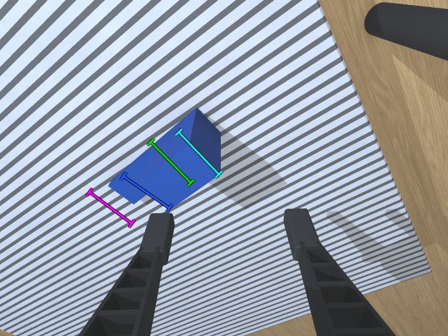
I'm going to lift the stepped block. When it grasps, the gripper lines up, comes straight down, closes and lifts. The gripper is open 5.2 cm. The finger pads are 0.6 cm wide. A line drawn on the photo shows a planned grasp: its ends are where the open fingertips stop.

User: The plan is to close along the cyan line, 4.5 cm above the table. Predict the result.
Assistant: It's held firmly, and lifts cleanly.
